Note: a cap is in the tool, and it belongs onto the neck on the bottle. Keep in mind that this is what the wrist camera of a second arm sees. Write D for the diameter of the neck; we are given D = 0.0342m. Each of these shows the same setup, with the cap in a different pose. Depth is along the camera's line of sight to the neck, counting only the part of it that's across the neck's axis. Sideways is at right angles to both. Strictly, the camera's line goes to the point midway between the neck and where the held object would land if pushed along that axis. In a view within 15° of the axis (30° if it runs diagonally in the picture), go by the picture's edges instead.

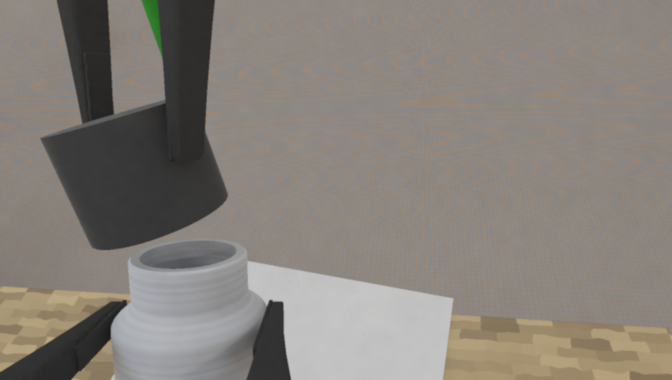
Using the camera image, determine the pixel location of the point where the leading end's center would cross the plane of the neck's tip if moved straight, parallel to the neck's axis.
(165, 259)
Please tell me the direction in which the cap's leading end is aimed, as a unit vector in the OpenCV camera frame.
[0.26, 0.92, 0.29]

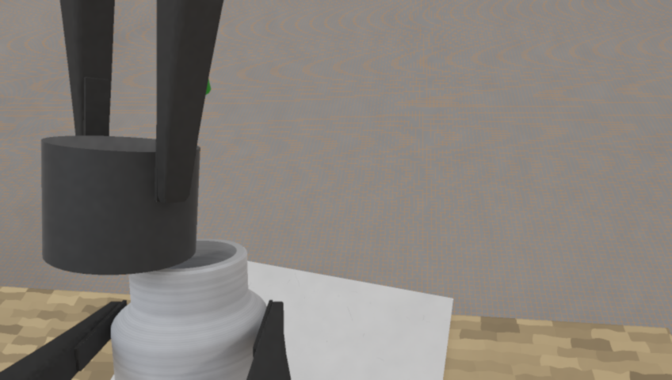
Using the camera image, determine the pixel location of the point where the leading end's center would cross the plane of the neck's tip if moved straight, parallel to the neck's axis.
(124, 263)
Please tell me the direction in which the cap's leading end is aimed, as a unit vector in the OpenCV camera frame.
[-0.09, 0.98, 0.16]

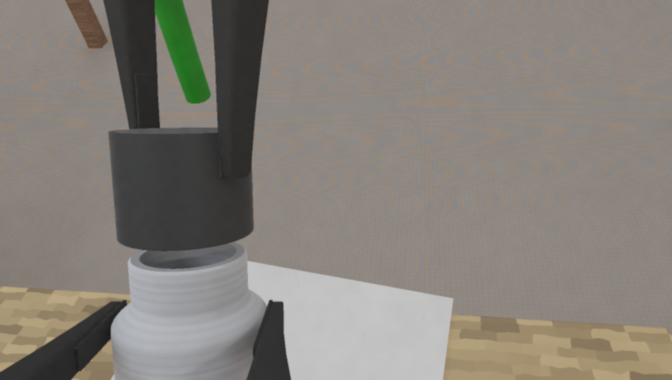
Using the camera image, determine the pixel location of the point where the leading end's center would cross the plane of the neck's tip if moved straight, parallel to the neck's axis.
(189, 253)
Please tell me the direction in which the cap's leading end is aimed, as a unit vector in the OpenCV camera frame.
[0.00, 0.99, 0.16]

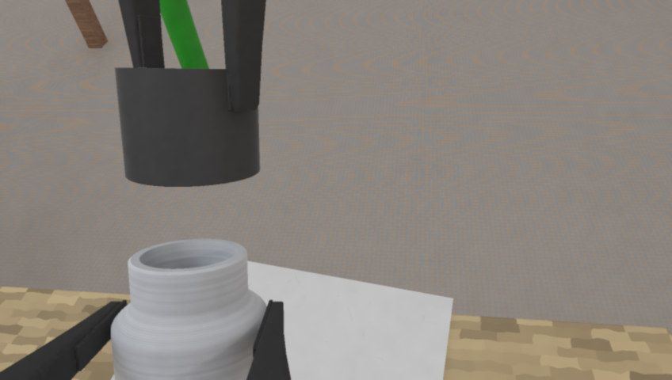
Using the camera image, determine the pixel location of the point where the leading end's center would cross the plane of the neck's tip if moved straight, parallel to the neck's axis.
(199, 249)
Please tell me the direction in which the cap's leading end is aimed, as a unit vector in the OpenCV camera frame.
[-0.01, 0.97, 0.24]

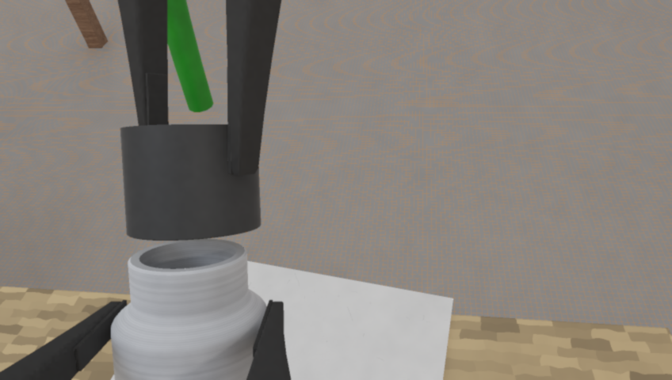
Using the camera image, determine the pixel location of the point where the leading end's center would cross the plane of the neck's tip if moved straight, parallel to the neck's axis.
(197, 251)
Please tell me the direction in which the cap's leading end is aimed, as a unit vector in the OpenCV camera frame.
[0.02, 1.00, 0.08]

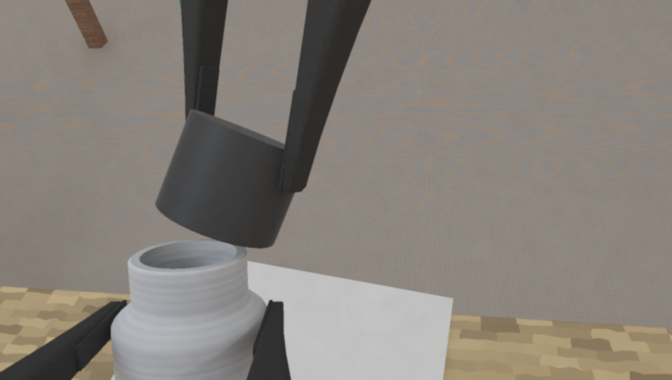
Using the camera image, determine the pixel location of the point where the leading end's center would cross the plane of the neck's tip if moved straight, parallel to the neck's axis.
(217, 245)
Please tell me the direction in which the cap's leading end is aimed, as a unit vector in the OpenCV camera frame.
[-0.38, 0.92, 0.08]

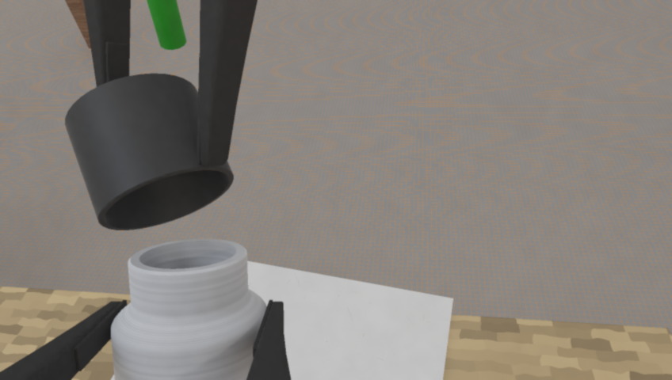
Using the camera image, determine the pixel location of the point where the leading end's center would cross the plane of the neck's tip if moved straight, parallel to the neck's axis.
(173, 256)
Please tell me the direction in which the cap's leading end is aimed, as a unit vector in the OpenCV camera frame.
[0.43, 0.88, -0.23]

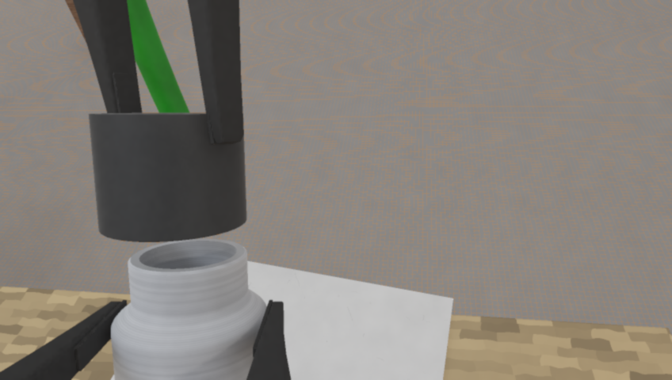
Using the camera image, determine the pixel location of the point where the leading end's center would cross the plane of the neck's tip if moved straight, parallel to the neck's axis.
(178, 262)
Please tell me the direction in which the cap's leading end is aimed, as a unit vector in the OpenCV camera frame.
[0.00, 0.99, 0.16]
